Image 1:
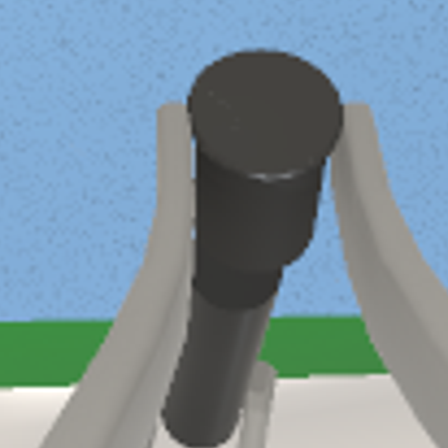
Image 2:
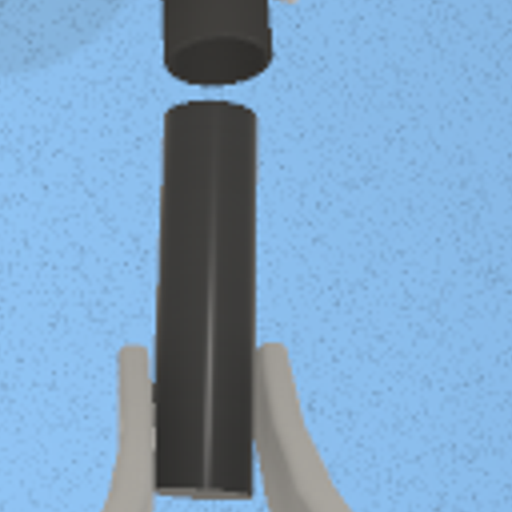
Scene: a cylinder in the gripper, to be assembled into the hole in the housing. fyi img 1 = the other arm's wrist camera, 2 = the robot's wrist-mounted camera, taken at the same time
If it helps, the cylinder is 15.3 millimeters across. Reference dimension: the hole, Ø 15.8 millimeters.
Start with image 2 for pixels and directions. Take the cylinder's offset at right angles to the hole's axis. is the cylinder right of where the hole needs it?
no
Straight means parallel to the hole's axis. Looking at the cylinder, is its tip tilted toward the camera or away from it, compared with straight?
toward
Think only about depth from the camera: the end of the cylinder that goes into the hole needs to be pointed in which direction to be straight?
Away from the camera
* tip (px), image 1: (234, 265)
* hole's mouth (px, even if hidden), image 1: (254, 219)
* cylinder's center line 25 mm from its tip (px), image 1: (218, 333)
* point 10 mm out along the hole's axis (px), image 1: (250, 254)
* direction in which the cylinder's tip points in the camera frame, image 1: [0.06, -0.66, -0.75]
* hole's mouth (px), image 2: (218, 62)
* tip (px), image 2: (210, 118)
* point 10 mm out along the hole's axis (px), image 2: (222, 116)
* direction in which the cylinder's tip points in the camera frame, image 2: [0.07, -0.93, 0.35]
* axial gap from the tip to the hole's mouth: 11 mm
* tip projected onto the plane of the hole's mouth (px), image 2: (206, 57)
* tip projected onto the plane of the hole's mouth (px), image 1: (237, 226)
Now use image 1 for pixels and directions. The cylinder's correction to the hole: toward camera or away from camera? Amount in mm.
Away from camera, 1 mm.
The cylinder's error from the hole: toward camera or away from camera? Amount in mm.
Toward camera, 1 mm.
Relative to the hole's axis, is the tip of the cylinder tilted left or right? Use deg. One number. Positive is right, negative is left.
4
